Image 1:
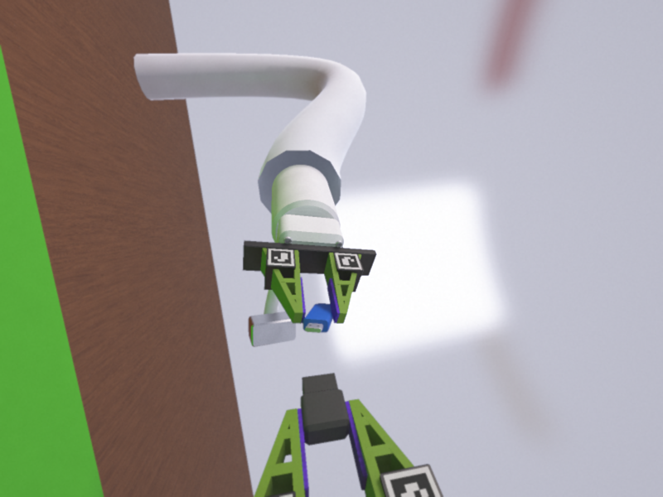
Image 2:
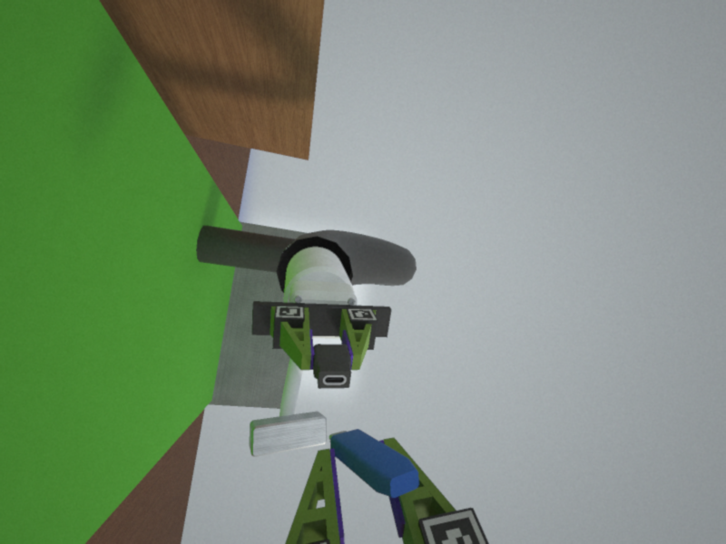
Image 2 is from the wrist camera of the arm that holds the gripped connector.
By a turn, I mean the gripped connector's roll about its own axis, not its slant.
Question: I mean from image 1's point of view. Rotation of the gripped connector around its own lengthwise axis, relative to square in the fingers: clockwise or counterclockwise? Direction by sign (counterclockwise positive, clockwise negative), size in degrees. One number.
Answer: 3
